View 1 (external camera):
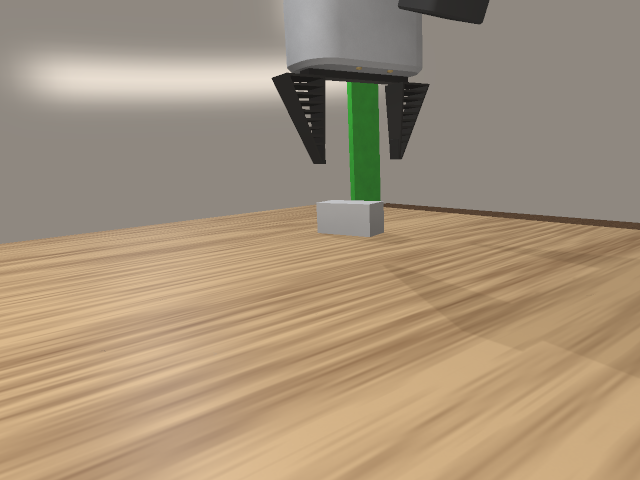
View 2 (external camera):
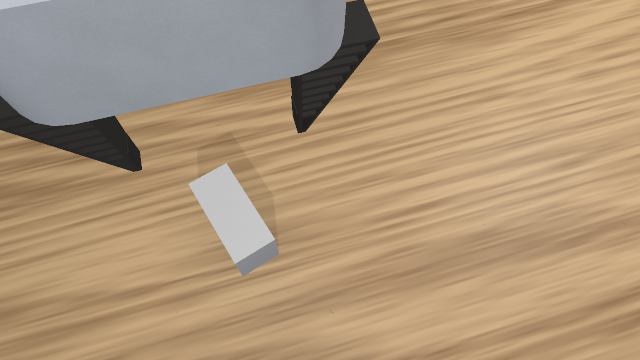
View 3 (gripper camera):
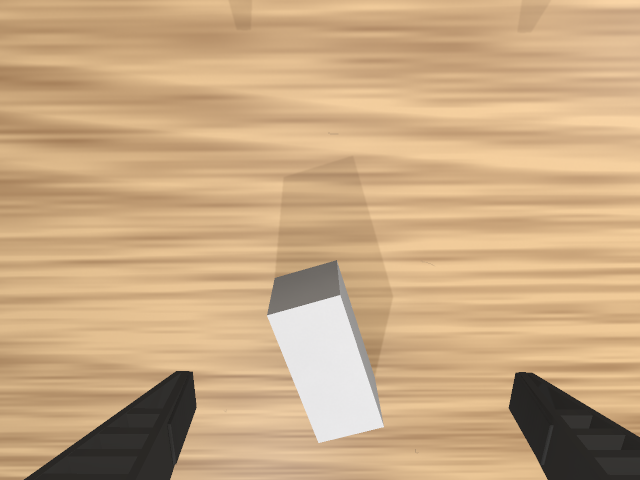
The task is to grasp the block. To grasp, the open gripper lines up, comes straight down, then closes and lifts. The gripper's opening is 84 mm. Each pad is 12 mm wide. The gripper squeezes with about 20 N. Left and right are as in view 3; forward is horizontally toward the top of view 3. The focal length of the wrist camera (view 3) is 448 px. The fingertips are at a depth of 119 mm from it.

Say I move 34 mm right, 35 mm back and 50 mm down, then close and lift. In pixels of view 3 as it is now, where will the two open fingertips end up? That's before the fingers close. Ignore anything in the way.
[321, 378] and [532, 378]

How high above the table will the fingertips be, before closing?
18 mm

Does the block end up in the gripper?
No

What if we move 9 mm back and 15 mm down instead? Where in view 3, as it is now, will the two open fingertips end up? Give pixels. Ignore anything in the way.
[209, 382] and [486, 383]

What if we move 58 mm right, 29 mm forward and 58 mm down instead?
[386, 218] and [617, 219]

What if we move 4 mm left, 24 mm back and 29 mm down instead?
[212, 390] and [455, 391]

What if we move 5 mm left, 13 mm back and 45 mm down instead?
[216, 336] and [444, 337]

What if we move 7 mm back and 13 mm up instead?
[184, 447] and [528, 448]

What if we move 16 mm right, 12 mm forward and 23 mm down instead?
[263, 306] and [539, 307]
